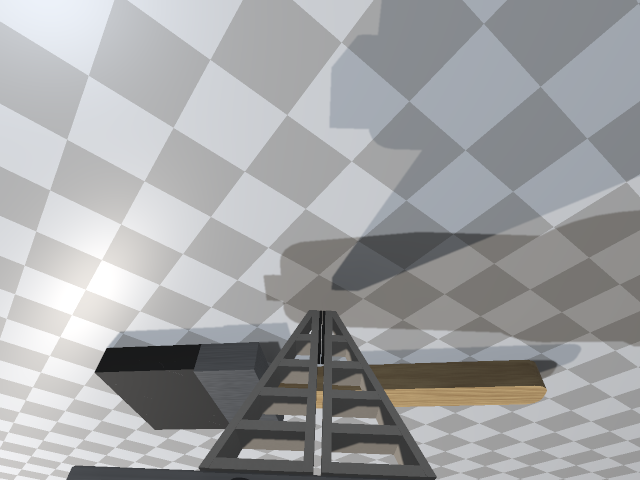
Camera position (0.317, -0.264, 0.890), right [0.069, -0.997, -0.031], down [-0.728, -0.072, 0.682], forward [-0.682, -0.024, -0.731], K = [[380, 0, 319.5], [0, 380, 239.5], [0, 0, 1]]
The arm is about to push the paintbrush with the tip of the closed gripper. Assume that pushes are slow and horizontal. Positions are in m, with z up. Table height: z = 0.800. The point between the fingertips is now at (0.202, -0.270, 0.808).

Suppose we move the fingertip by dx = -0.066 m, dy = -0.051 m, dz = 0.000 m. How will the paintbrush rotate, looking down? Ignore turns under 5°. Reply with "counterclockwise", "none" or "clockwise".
clockwise

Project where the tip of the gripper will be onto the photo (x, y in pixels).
(417, 403)
